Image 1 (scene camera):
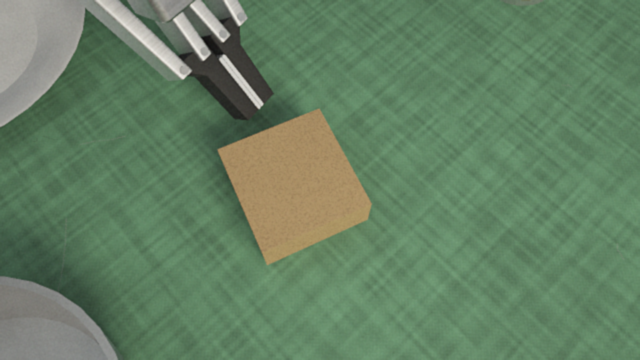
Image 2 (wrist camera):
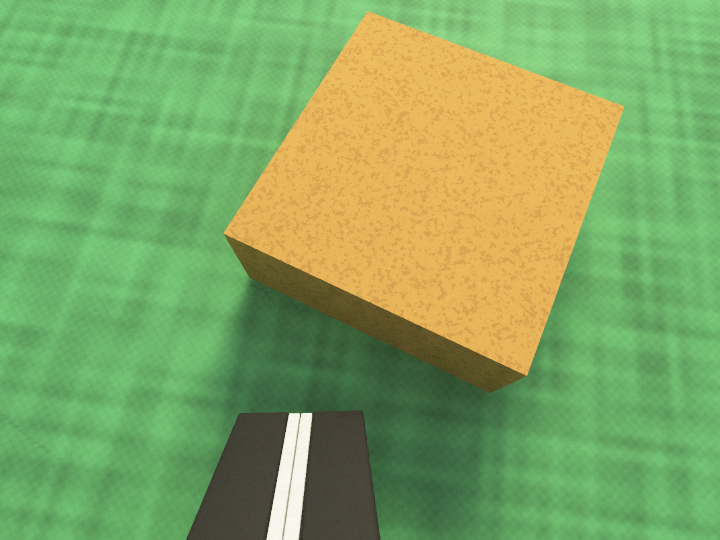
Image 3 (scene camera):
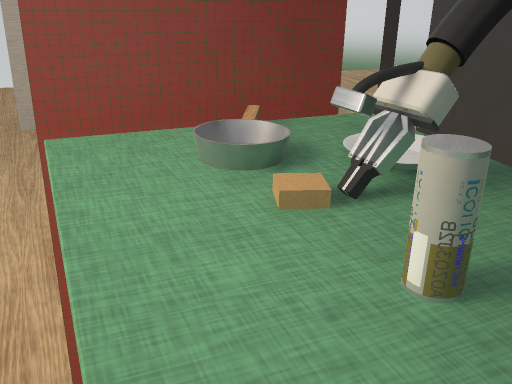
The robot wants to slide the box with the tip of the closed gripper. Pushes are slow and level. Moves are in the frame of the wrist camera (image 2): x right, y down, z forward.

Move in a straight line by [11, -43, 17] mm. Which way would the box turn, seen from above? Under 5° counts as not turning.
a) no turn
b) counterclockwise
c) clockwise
c

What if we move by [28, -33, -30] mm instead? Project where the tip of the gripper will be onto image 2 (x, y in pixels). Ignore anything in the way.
[491, 283]
